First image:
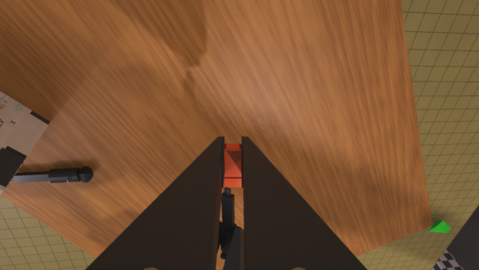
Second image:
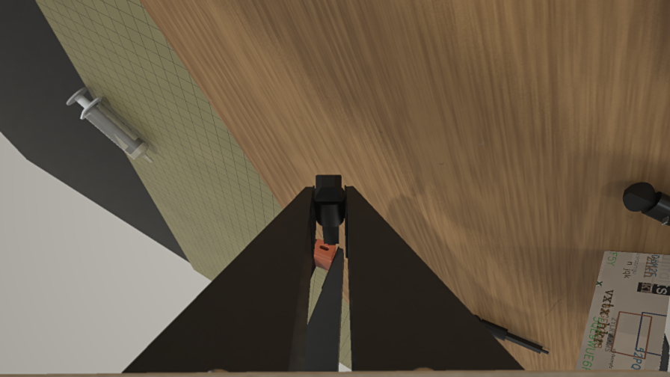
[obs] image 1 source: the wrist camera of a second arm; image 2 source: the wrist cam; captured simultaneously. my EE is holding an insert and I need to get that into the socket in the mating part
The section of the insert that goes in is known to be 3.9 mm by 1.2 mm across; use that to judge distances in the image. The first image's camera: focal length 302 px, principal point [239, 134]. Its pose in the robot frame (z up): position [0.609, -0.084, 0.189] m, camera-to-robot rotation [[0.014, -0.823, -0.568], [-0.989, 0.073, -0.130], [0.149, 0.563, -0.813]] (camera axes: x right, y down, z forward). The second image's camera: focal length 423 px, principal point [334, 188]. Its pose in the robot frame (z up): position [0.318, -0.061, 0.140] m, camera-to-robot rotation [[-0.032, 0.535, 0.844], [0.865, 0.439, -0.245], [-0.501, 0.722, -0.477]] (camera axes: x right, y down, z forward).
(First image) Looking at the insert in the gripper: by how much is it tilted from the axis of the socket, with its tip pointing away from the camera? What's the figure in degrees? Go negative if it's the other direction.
0
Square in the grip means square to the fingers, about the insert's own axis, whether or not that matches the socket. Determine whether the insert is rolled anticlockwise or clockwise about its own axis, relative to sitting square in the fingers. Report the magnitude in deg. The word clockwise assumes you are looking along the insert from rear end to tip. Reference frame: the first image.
Can't tell exactly from this view: probably between 23° clockwise and 5° anticlockwise. I'd look again from closer, or from another side.
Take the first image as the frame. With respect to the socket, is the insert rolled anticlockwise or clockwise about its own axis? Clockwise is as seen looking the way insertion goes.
anticlockwise
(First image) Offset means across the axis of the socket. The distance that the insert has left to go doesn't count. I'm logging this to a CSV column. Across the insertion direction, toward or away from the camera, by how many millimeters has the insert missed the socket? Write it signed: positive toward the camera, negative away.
-1.4
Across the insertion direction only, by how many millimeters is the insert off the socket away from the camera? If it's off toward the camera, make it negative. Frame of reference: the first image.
+1.4 mm
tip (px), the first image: [227, 188]
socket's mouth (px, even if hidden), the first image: [233, 183]
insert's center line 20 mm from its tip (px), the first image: [228, 215]
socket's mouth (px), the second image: [324, 247]
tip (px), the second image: [331, 244]
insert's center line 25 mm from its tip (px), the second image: [330, 221]
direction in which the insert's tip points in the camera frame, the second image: [0.01, 0.47, 0.88]
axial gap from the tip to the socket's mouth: 4.5 mm
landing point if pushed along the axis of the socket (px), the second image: [331, 247]
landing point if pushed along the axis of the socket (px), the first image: [227, 181]
